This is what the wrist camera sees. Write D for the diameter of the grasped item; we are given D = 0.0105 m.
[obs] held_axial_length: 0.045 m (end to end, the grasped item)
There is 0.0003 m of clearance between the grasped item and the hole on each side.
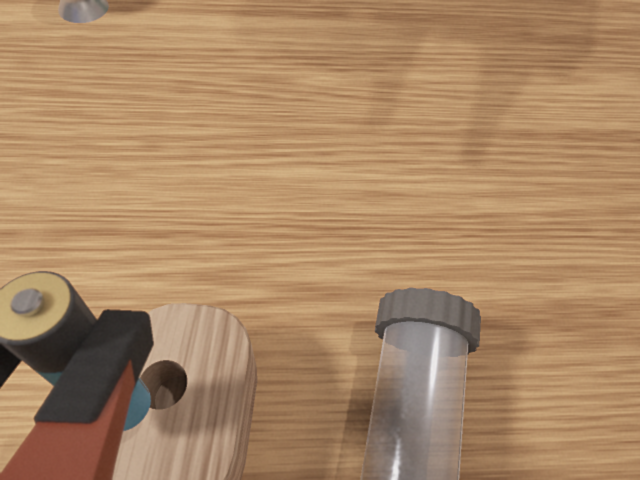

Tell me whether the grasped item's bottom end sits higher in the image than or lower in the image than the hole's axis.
Lower

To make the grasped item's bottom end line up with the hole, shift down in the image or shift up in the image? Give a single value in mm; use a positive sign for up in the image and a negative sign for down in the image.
6.2
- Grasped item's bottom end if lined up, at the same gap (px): (153, 374)
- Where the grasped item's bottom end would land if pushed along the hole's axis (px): (136, 412)

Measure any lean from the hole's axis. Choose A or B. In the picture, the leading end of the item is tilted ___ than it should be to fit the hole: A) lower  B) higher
A

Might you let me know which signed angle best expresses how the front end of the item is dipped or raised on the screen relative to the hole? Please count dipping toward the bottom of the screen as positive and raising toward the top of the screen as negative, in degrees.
+6°
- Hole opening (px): (162, 384)
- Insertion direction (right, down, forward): [-0.06, 0.50, 0.87]
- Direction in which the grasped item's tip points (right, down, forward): [-0.07, 0.58, 0.81]
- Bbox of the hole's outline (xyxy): [137, 360, 187, 409]

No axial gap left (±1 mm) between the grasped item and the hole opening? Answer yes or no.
No

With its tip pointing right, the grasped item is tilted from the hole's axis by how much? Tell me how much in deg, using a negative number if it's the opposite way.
-1

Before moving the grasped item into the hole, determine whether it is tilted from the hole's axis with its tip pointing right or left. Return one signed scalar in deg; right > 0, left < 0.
-1
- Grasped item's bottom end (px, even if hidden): (124, 405)
